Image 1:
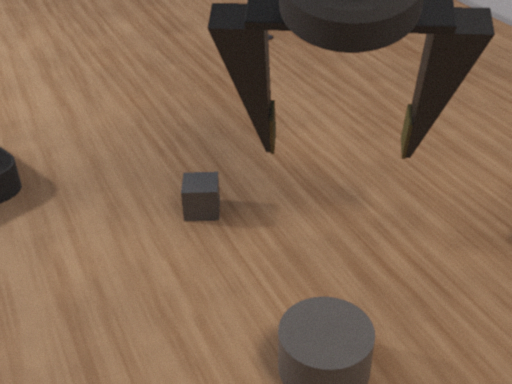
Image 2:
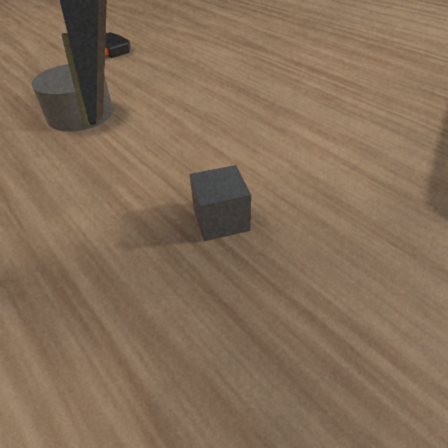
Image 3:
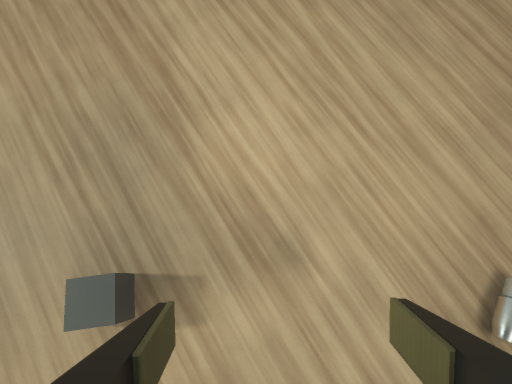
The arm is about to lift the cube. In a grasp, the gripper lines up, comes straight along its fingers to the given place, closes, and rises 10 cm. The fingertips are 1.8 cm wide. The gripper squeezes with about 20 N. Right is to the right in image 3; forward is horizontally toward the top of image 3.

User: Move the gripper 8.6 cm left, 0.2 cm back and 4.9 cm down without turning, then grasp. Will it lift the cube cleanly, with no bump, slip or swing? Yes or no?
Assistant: Yes

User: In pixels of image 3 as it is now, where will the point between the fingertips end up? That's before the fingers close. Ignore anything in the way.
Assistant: (116, 311)

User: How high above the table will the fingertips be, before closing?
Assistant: 1.4 cm

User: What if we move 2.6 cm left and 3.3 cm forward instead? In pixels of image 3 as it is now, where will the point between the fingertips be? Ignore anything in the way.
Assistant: (218, 234)

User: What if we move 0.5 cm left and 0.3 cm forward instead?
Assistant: (270, 313)

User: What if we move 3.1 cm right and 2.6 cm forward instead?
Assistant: (357, 252)

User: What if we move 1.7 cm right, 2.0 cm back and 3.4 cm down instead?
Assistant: (311, 356)

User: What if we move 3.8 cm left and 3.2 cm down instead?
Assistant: (199, 311)

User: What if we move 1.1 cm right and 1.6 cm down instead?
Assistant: (303, 315)
